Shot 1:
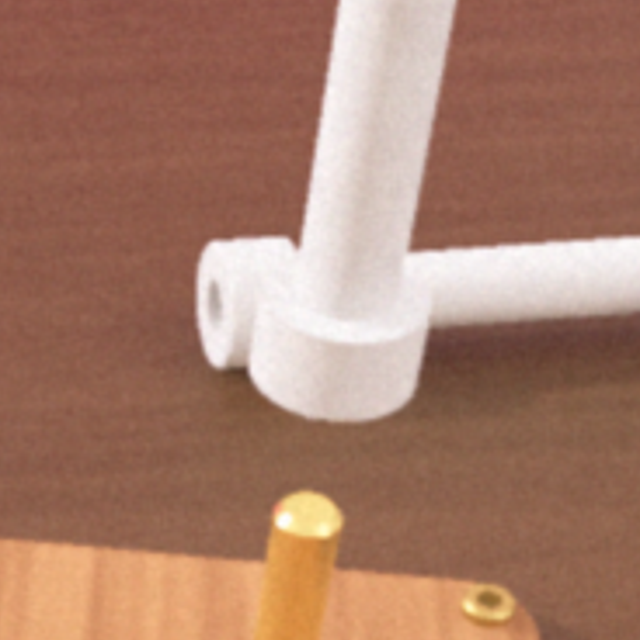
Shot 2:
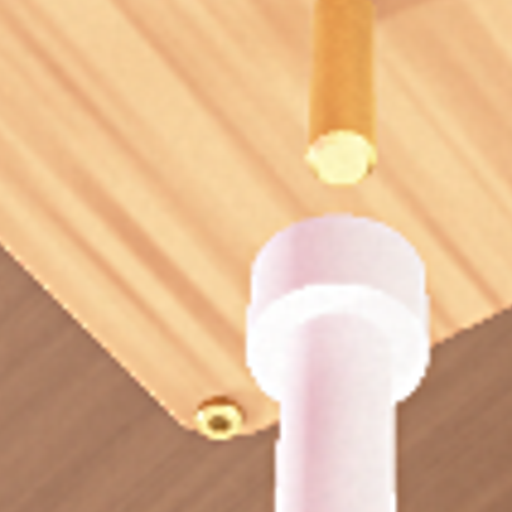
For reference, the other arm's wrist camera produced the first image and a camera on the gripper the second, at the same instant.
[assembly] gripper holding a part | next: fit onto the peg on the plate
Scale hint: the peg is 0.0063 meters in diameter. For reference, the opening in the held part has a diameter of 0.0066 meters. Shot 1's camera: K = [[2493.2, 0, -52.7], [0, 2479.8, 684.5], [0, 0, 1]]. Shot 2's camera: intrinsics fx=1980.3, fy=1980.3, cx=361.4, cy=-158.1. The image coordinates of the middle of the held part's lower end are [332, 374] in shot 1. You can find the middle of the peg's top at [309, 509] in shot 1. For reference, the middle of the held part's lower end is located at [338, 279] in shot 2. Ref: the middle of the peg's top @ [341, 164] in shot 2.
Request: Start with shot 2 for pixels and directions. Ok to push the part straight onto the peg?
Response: Yes. It's lined up and straight, so slide it straight on.
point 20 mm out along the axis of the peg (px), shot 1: [341, 330]
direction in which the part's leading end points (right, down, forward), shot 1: [-0.04, 0.73, 0.68]
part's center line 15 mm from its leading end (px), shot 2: [336, 412]
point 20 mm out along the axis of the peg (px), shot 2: [339, 318]
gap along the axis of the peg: 0.0153 m
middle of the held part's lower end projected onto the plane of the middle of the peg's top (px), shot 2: [340, 164]
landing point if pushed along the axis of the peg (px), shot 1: [308, 508]
